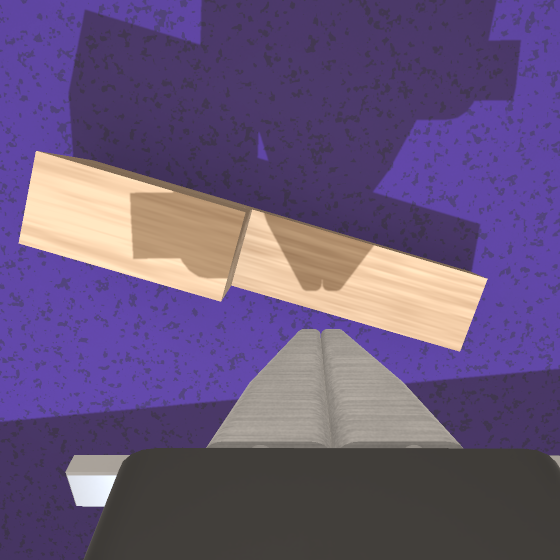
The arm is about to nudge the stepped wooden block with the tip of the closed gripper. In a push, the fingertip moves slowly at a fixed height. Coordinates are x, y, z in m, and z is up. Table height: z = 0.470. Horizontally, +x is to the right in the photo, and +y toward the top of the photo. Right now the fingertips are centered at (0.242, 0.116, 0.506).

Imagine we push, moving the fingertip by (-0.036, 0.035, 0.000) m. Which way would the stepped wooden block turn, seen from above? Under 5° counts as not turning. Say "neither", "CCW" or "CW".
neither
